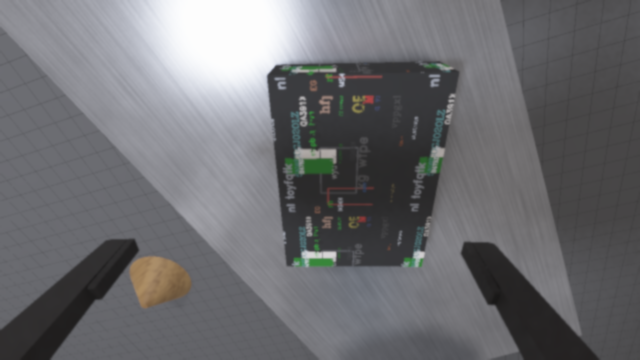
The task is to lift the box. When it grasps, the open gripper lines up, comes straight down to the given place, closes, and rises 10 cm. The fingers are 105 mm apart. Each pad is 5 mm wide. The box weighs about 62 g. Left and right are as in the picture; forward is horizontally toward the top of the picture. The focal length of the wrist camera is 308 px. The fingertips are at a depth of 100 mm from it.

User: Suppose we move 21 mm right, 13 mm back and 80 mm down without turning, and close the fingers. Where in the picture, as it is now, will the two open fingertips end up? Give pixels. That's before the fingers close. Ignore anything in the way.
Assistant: [254, 167] and [440, 168]

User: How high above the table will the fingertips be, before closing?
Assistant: 8 mm

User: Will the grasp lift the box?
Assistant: Yes

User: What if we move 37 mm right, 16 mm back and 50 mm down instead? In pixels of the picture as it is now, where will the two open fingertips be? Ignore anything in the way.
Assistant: [275, 202] and [491, 203]

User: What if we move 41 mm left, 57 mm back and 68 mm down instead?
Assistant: [159, 239] and [330, 240]
